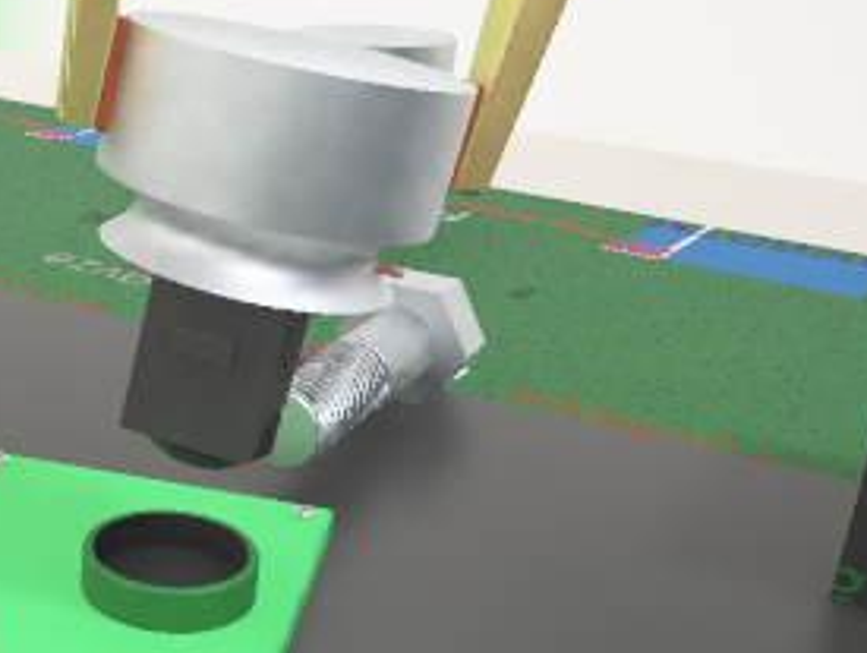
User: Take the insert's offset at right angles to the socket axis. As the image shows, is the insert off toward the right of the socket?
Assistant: Yes

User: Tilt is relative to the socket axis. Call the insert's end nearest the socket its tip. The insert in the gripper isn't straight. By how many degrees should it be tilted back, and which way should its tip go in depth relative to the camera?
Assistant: 2°, tip away from the camera

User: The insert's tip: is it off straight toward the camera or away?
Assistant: Toward, by 2°.

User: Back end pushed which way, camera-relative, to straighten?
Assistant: Toward the camera.

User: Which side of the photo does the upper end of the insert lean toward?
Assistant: The right.

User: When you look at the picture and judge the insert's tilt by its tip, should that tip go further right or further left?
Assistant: The tip should go further right.
